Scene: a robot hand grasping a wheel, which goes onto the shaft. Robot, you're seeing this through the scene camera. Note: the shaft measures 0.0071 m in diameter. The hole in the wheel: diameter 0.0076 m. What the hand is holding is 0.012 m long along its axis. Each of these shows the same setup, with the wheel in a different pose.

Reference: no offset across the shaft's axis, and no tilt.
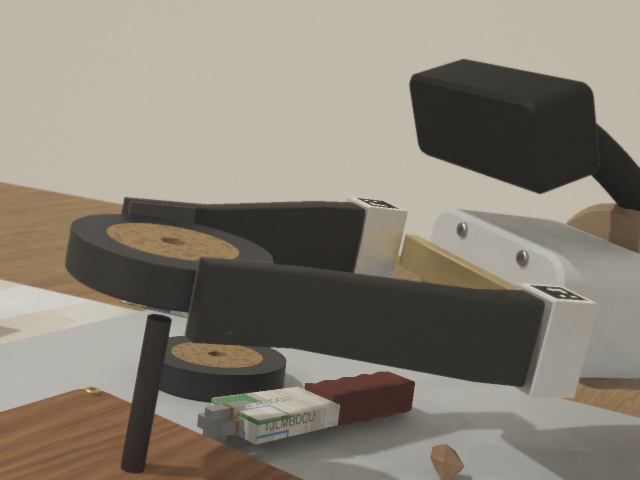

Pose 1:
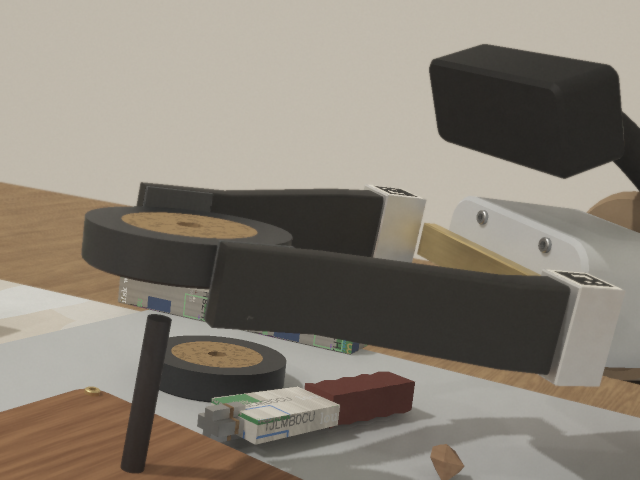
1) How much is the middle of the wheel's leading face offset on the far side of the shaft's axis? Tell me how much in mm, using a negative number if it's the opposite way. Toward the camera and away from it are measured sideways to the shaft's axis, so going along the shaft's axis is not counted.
-5.1
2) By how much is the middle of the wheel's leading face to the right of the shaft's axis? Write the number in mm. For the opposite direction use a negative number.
4.5
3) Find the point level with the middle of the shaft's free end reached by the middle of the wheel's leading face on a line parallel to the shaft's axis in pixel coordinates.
(174, 326)
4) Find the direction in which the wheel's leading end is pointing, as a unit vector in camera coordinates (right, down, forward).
[-0.13, 0.98, 0.16]
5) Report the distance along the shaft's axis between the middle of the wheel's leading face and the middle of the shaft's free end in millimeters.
17.9 mm

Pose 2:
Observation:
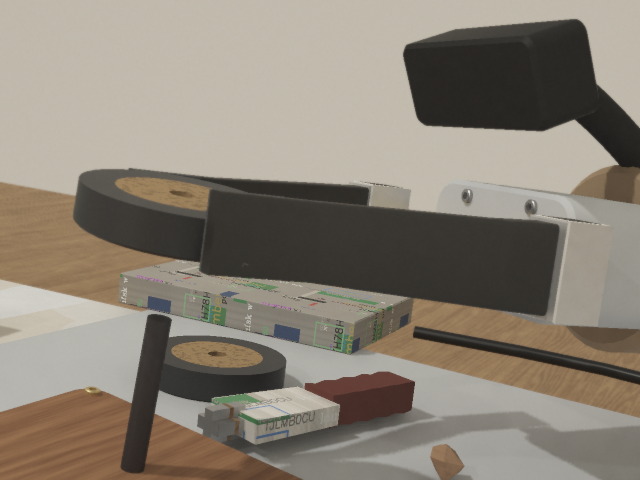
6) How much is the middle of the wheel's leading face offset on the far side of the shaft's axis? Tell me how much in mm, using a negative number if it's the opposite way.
-0.1
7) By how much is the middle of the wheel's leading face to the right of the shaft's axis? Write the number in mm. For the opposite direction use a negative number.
0.1
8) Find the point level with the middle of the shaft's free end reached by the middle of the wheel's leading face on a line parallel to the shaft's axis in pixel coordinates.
(159, 318)
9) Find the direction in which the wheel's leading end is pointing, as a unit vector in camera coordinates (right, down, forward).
[-0.20, 0.96, 0.20]
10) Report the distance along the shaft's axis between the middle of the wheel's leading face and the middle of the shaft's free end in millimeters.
25.2 mm

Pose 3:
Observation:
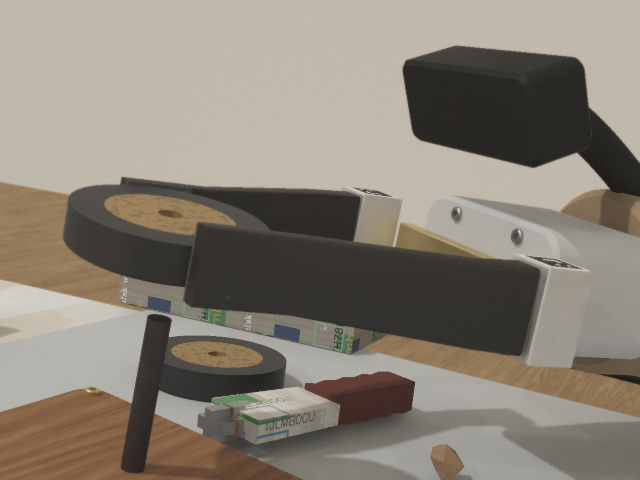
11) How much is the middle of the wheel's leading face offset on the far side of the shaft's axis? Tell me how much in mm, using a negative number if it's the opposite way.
3.6
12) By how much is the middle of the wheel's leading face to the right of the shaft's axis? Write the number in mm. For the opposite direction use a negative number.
-2.1
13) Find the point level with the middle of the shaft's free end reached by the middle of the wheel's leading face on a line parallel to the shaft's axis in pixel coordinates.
(152, 313)
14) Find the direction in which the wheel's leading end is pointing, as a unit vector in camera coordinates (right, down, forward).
[-0.21, 0.94, 0.26]
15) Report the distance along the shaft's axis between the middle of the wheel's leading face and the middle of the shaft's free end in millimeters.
18.3 mm

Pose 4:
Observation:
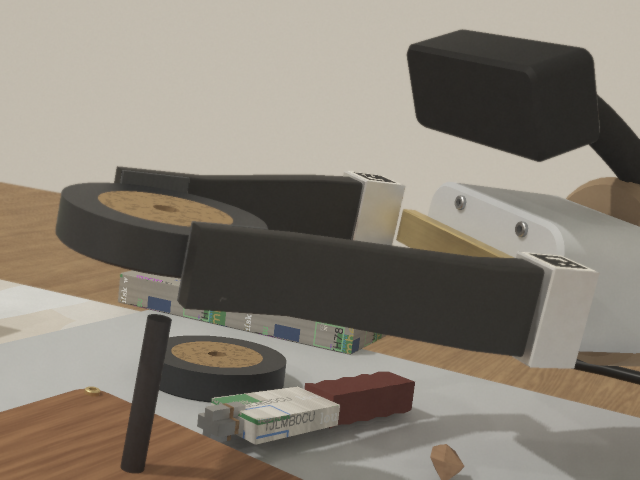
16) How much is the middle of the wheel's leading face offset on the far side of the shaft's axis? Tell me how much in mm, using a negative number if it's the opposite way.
-3.1
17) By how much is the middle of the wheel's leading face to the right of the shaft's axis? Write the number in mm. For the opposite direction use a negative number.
-3.6
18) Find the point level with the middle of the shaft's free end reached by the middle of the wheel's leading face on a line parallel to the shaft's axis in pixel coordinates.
(146, 319)
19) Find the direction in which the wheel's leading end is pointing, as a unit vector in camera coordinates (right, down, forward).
[-0.20, 0.96, 0.20]
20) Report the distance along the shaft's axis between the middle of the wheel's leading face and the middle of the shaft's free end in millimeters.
20.9 mm

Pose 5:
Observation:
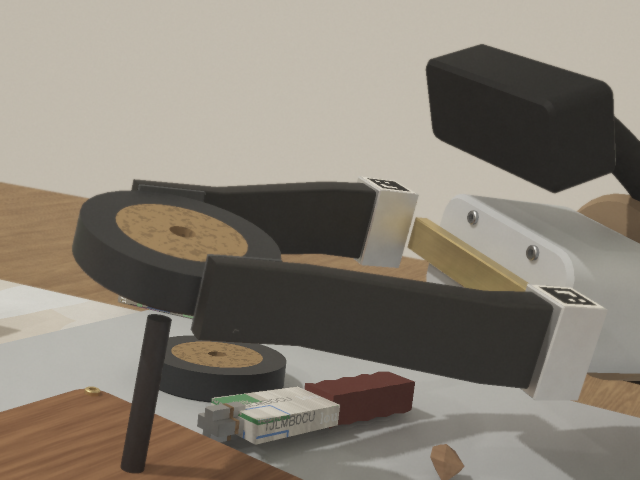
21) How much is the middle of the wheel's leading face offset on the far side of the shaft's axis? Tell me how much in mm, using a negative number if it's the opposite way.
-0.6
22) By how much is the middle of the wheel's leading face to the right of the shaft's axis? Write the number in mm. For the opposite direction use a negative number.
1.2
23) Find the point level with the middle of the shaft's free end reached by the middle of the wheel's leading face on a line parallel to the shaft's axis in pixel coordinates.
(163, 319)
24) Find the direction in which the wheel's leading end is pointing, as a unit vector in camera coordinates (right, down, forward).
[-0.28, 0.90, 0.34]
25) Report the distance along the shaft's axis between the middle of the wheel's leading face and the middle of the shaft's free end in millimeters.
15.2 mm

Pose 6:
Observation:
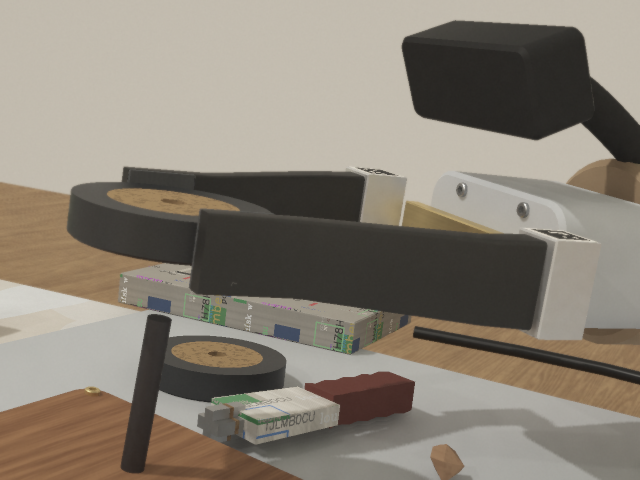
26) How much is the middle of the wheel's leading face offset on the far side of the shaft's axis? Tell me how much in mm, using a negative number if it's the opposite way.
3.1
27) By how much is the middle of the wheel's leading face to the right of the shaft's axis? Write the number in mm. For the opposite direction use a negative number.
-1.3
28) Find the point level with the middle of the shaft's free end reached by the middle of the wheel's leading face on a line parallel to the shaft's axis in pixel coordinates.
(155, 314)
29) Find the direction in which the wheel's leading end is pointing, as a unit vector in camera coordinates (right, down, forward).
[-0.15, 0.97, 0.18]
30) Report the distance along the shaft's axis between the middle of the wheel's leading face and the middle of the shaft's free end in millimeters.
21.9 mm
